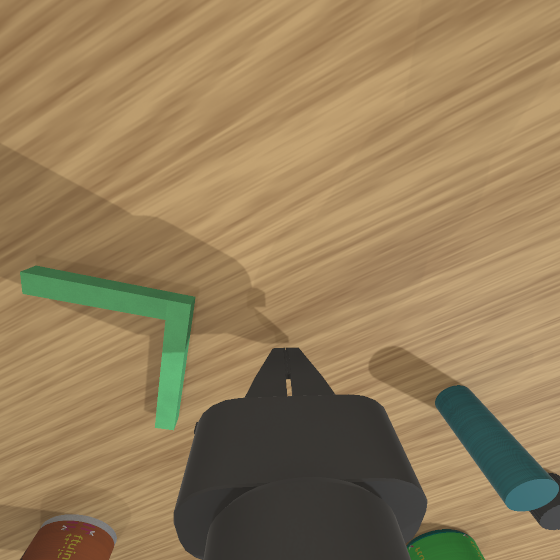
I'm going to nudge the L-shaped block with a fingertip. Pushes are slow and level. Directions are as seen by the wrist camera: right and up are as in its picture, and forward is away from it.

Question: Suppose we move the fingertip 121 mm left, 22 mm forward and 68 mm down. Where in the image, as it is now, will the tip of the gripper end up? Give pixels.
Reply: (132, 427)

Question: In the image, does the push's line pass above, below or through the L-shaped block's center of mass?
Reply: Below it

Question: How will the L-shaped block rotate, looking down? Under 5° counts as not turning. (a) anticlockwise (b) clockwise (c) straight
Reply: b
